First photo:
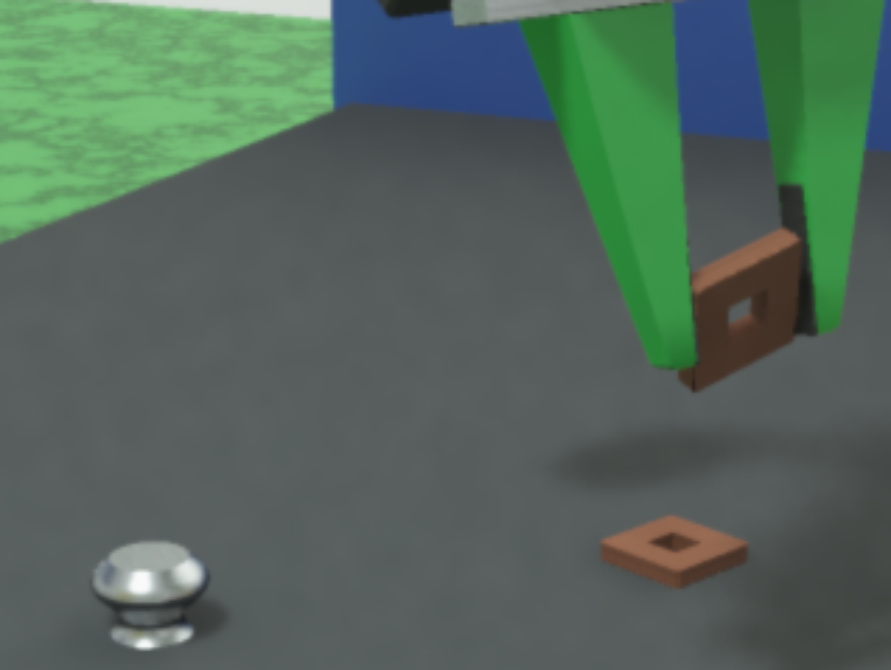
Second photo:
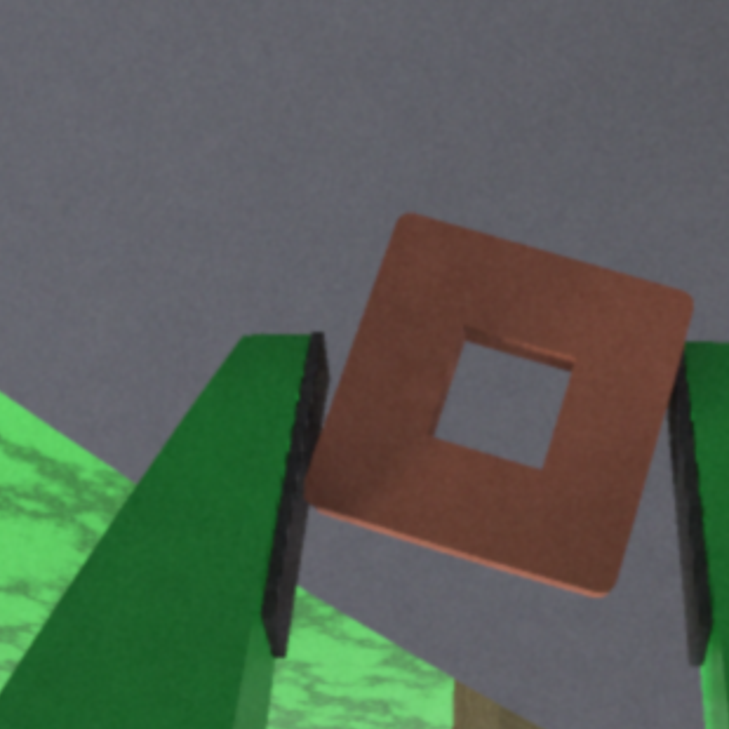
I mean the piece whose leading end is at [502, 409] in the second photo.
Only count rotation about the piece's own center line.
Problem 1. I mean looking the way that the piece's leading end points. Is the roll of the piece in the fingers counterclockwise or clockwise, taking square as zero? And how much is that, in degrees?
16 degrees clockwise
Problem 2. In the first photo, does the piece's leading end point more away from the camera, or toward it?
Toward
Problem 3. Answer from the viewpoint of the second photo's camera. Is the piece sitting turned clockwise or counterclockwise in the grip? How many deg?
16 degrees clockwise
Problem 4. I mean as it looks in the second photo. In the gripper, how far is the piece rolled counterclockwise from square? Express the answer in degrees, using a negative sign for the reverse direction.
-16
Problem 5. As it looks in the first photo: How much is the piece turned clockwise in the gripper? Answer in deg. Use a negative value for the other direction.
-16
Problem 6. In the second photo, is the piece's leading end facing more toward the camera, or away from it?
Away
